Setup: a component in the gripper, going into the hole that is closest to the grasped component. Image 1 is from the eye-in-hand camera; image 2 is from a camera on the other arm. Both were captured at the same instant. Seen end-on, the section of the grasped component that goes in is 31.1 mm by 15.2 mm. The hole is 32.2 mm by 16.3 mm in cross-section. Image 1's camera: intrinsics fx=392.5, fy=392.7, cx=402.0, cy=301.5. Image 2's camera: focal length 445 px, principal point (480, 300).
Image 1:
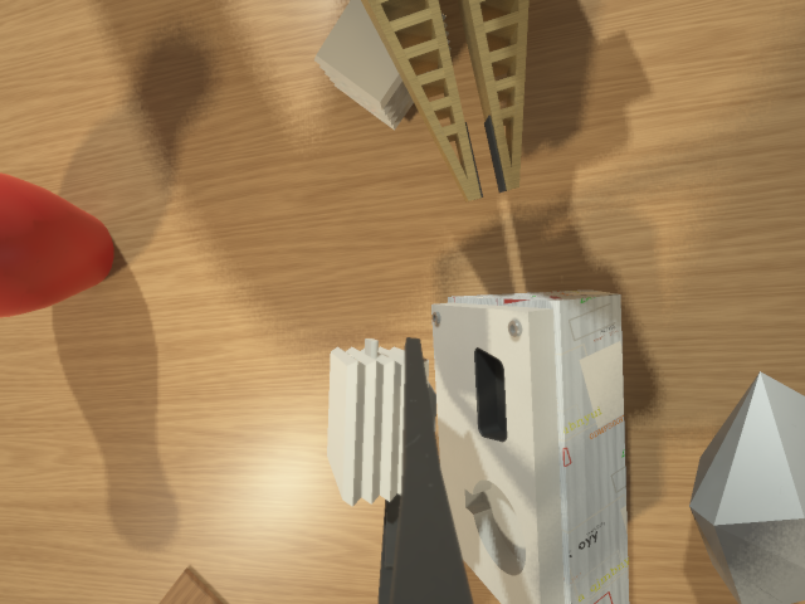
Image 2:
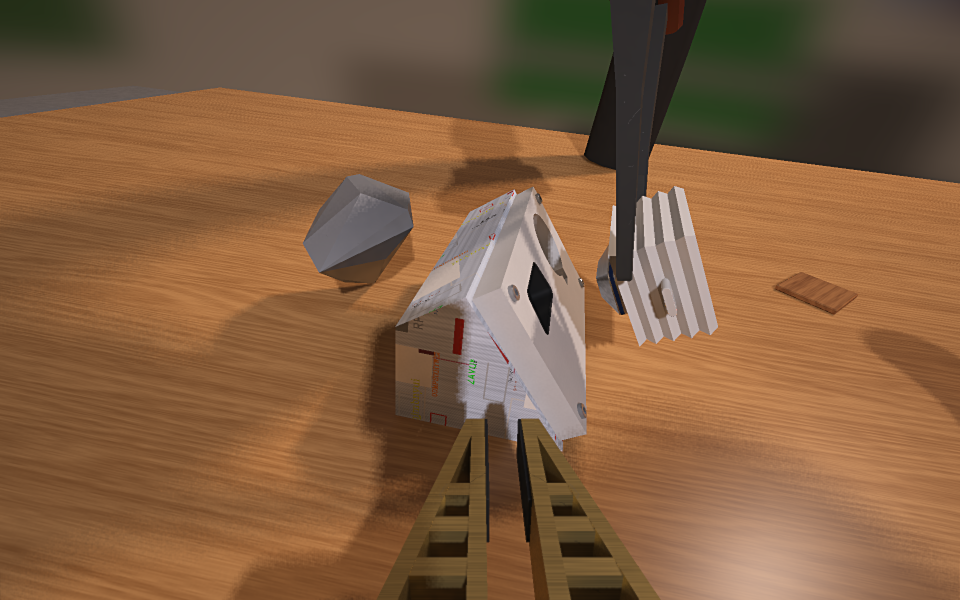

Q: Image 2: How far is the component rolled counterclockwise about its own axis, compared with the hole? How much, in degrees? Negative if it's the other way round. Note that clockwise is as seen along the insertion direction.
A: 2

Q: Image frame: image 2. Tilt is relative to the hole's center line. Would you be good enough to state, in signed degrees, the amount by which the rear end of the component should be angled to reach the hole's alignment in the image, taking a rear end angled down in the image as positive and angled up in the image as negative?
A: -8°

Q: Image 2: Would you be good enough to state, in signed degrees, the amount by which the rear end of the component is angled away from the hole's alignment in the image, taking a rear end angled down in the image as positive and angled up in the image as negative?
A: +8°

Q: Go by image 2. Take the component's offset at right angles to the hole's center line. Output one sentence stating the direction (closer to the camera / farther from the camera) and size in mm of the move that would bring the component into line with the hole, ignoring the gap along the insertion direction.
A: Move it 3.3 mm closer to the camera.

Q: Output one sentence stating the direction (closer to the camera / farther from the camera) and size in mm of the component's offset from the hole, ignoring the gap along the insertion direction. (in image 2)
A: The component is 3.3 mm farther from the camera.

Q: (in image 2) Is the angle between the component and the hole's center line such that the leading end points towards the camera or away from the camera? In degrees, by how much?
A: 3 degrees away

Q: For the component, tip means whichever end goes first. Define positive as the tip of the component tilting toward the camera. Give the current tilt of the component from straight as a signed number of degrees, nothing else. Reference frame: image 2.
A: -3

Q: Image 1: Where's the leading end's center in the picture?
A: (431, 410)

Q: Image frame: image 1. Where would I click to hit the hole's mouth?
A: (490, 396)

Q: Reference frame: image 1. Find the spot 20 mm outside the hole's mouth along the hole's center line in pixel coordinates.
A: (440, 406)

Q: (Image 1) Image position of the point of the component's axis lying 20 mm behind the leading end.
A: (374, 414)

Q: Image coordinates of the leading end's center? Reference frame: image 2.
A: (600, 278)

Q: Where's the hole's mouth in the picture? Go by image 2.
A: (540, 294)

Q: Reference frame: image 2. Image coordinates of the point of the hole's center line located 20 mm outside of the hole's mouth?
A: (592, 274)

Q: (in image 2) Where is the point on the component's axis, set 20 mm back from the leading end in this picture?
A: (659, 263)

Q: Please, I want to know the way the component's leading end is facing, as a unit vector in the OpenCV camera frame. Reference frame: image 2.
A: [-0.87, 0.22, 0.45]

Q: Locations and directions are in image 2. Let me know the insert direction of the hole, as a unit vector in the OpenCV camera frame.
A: [-0.85, 0.35, 0.39]

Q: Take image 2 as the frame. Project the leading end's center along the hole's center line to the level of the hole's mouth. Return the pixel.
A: (545, 299)

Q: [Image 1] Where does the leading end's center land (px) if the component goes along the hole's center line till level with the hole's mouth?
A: (484, 399)

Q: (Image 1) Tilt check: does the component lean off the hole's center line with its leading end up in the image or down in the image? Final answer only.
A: down

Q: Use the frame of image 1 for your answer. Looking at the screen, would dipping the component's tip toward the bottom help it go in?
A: No
